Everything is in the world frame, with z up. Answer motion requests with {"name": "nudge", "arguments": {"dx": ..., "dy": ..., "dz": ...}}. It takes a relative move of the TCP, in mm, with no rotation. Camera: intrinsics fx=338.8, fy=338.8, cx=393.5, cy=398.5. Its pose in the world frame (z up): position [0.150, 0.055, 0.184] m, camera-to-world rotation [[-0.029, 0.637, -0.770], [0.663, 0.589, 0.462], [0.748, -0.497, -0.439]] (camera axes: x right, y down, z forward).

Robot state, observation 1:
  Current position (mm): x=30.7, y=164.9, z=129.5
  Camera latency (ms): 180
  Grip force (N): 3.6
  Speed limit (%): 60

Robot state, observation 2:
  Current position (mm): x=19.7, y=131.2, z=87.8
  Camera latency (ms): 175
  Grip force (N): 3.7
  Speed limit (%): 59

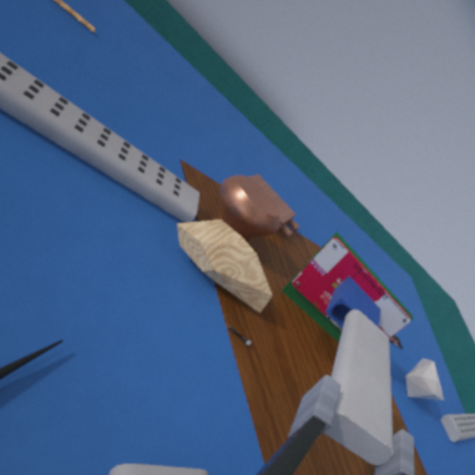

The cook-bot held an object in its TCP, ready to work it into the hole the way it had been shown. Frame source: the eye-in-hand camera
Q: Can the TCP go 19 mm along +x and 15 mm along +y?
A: {"name": "nudge", "arguments": {"dx": 19.0, "dy": 15.0, "dz": 0.0}}
